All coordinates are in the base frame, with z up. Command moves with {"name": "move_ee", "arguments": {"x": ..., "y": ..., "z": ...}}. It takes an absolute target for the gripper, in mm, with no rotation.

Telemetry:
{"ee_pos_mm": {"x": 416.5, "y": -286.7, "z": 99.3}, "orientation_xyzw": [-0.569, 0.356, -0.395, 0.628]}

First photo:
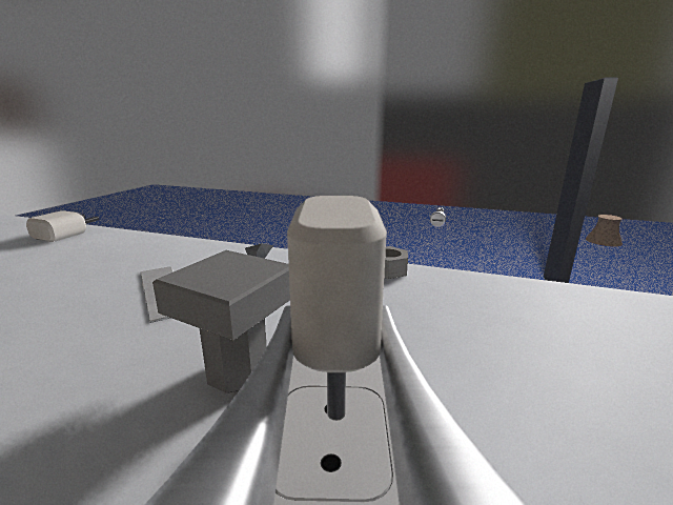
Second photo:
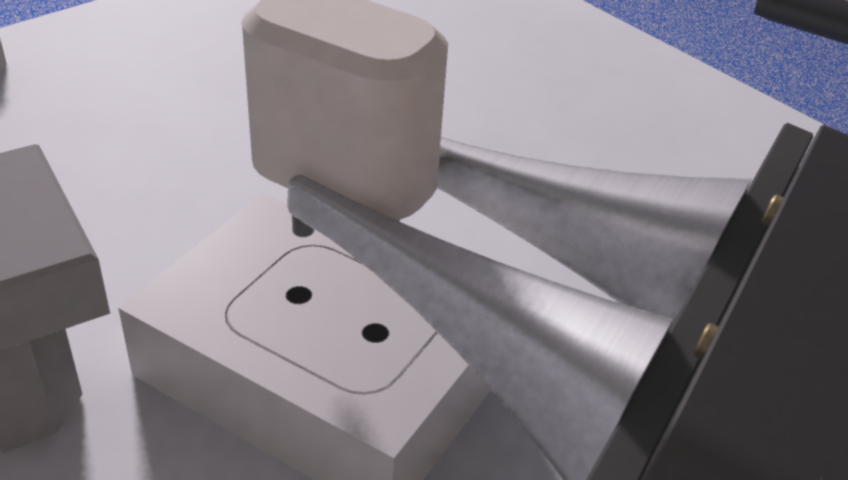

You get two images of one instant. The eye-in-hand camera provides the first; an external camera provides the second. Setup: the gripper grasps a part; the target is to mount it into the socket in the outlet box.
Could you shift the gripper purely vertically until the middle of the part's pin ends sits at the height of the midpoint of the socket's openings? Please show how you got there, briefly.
Now at {"x": 416.5, "y": -286.7, "z": 99.3}
Move by {"x": 0.0, "y": 0.0, "z": -16.8}
x: 416.5 + 0.0 = 416.5
y: -286.7 + 0.0 = -286.7
z: 99.3 - 16.8 = 82.5
Answer: {"name": "move_ee", "arguments": {"x": 416.5, "y": -286.7, "z": 82.5}}
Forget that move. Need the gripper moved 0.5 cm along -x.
{"name": "move_ee", "arguments": {"x": 411.5, "y": -286.7, "z": 99.3}}
